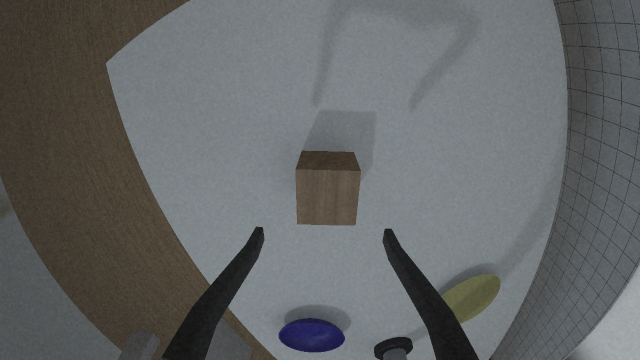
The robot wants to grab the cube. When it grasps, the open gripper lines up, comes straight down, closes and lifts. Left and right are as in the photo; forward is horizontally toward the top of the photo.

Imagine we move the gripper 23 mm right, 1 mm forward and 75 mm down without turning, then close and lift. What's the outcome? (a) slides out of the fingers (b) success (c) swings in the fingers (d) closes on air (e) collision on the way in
e
